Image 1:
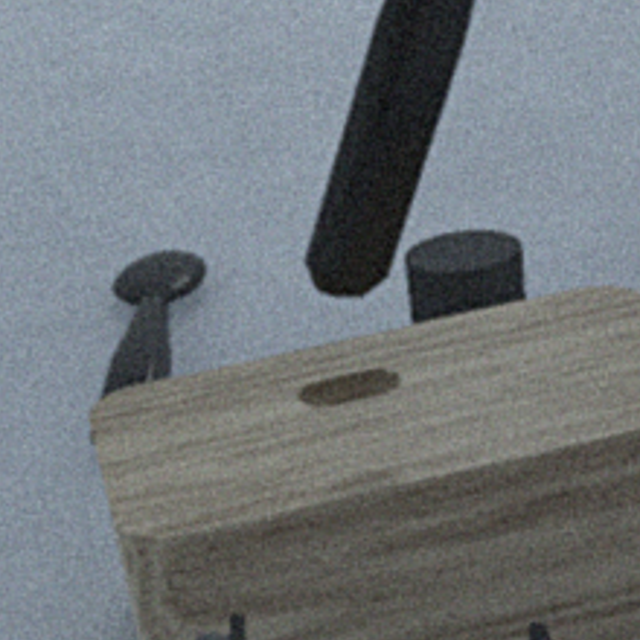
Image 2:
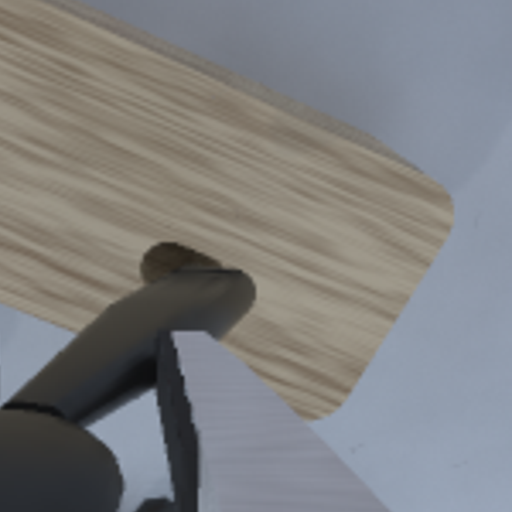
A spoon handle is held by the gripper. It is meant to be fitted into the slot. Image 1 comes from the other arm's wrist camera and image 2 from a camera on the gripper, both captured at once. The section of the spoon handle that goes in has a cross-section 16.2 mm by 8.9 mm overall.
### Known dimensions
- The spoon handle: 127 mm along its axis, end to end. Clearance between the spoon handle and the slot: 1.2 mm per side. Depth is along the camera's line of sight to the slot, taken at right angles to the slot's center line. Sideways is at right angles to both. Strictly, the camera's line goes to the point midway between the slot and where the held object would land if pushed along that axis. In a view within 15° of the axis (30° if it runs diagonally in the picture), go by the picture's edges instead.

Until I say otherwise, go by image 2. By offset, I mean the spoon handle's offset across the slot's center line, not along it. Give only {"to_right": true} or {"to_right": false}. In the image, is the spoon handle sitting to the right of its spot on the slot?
{"to_right": true}
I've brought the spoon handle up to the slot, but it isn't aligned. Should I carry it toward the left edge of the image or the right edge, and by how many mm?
The left edge, 5 mm
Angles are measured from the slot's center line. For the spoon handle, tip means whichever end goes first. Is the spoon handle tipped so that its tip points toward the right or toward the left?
Its tip points toward the right.
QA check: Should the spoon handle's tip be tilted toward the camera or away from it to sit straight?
The tip should be tilted 19.3° toward the camera.
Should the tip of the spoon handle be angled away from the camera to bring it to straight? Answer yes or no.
no
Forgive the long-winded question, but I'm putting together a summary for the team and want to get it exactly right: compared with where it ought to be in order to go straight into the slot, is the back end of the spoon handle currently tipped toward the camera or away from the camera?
Toward
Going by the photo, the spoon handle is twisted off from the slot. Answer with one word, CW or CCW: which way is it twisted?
CCW
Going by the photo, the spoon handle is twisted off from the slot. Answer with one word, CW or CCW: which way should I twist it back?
CW
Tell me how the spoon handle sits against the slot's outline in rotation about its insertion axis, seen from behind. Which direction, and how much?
Counterclockwise, 24.6 degrees
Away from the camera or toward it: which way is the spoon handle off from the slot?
toward
